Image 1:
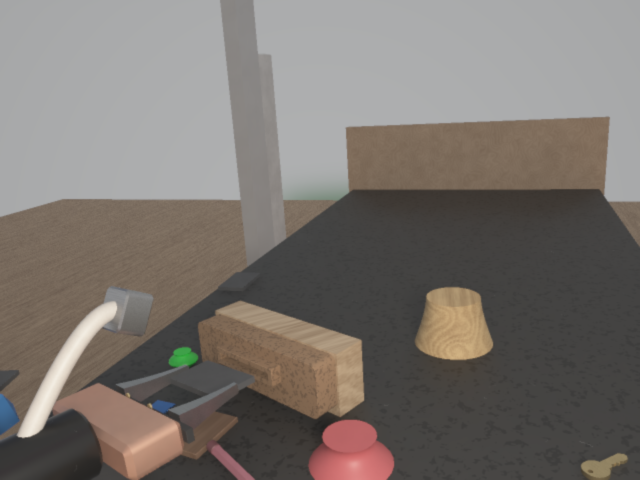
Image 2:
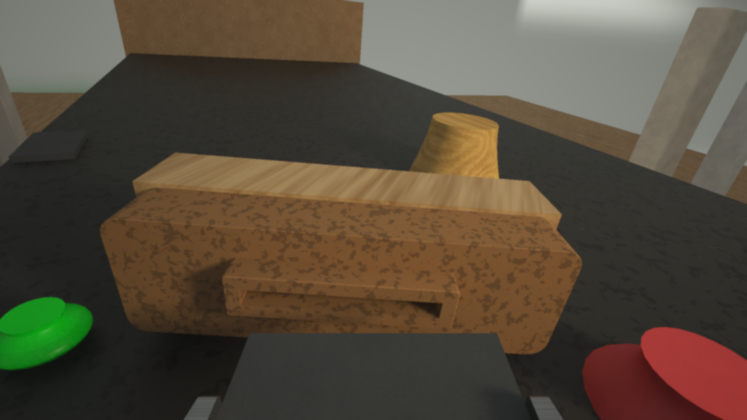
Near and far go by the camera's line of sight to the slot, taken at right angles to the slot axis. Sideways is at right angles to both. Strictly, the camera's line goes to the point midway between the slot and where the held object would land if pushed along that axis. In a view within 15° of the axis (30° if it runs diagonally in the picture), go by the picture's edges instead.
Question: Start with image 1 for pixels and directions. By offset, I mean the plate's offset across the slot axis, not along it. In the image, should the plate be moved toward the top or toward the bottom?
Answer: Bottom
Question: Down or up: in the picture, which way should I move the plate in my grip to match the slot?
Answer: down
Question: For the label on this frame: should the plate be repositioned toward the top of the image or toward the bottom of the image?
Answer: Bottom
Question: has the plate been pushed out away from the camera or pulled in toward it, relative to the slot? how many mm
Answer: pulled in toward the camera, 13 mm
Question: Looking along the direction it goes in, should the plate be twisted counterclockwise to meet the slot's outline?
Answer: No.
